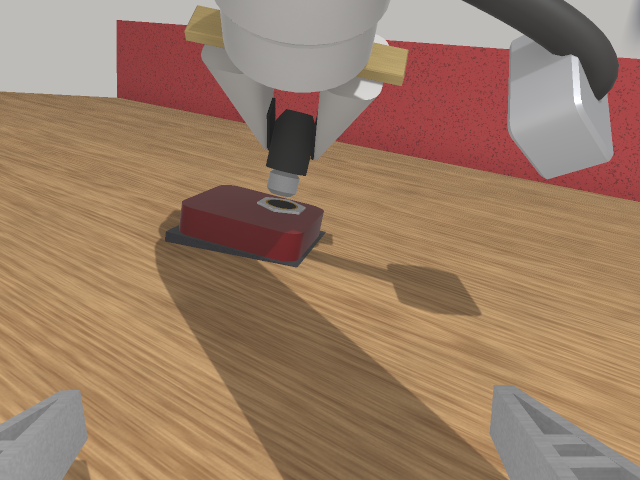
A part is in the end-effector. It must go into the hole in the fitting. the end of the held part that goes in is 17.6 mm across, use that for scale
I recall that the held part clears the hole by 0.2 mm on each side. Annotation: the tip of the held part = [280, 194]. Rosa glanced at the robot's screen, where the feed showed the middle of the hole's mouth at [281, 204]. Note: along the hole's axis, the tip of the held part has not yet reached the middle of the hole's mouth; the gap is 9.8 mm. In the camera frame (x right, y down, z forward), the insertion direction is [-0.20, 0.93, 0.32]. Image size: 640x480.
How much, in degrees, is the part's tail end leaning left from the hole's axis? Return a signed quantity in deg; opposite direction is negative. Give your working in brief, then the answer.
Leading end at [280, 194]
30 mm back along its center line: [292, 143]
If it were straight, that would be at [289, 143]
The difference has a component of 2.5 px right
At about 1.78 px/mm, that's 2.5 / 1.78 = 1.4 mm
Its tail end leans asin(1.4 / 30) = 3° that way, so its leading end points left
So: -3
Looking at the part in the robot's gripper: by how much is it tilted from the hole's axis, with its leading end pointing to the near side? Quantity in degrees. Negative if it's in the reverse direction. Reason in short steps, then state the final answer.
If it were straight, the part would be seen about 76° from end-on
It's seen about 83° from end-on
Its tail end leans 83 - 76 = 7° to the far side, so its leading end points to the near side
So: 7
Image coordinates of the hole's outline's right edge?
[296, 206]
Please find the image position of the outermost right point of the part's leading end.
[290, 196]
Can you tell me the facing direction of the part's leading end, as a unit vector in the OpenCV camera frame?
[-0.24, 0.95, 0.19]
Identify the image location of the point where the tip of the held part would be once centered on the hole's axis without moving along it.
[284, 188]
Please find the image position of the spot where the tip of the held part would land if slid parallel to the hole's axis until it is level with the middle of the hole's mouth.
[277, 210]
